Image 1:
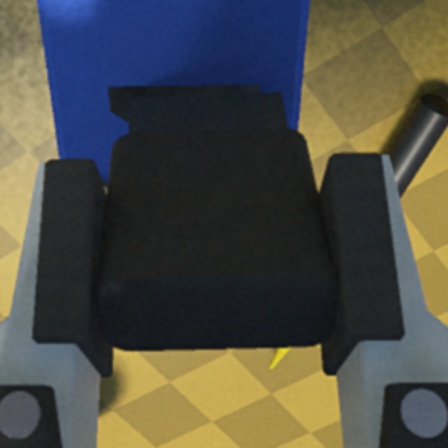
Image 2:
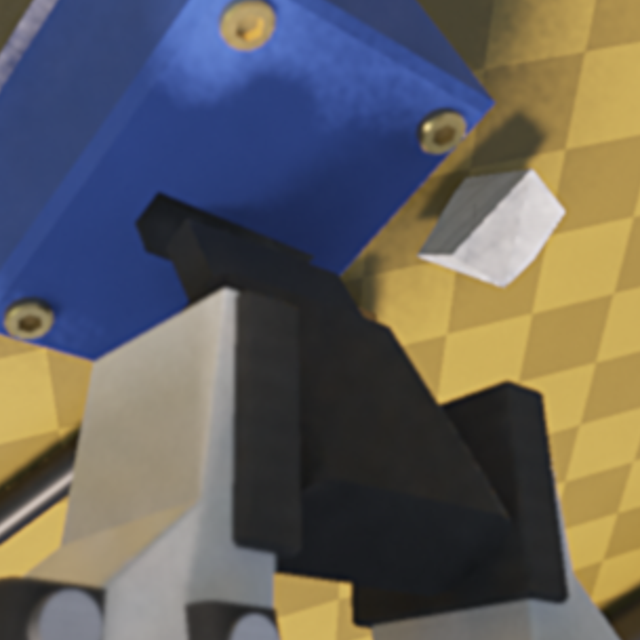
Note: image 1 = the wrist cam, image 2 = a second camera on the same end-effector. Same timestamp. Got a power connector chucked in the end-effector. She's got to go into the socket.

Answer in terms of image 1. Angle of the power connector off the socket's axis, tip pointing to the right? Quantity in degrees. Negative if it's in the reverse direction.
-1
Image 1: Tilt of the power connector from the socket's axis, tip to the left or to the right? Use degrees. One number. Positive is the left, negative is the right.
1
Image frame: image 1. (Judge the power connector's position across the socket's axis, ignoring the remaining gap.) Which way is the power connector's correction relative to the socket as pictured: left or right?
Left
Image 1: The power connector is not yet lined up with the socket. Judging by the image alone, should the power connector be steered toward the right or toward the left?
Toward the left
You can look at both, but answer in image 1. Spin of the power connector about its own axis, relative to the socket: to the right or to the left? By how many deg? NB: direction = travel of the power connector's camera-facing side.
Left, 2 degrees
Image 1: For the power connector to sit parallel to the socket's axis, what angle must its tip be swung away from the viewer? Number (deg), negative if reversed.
-4
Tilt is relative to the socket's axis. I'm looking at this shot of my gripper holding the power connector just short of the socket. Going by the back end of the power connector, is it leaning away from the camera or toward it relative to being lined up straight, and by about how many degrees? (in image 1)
Toward the camera, 4°
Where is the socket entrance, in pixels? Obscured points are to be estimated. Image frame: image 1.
(184, 106)
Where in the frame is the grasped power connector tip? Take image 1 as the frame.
(206, 113)
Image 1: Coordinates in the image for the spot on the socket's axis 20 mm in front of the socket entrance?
(183, 194)
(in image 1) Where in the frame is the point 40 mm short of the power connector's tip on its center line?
(217, 308)
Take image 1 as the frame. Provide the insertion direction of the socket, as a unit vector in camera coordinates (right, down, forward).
[0.03, -0.60, 0.80]
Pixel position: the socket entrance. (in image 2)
(221, 249)
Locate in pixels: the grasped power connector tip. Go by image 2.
(248, 269)
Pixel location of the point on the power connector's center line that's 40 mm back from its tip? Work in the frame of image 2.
(383, 534)
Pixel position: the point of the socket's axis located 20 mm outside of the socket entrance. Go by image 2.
(266, 371)
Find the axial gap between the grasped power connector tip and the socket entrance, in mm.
2.1 mm
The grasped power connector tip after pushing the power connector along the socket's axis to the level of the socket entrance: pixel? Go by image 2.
(243, 258)
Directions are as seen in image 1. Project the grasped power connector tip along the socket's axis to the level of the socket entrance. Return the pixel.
(206, 105)
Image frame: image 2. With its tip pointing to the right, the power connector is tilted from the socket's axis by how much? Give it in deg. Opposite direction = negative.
-4
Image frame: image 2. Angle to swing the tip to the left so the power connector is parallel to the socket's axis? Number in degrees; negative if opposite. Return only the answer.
-4
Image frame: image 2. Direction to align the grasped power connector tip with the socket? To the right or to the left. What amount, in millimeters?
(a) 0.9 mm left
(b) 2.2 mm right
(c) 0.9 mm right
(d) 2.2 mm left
d
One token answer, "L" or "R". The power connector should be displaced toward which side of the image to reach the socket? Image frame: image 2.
L
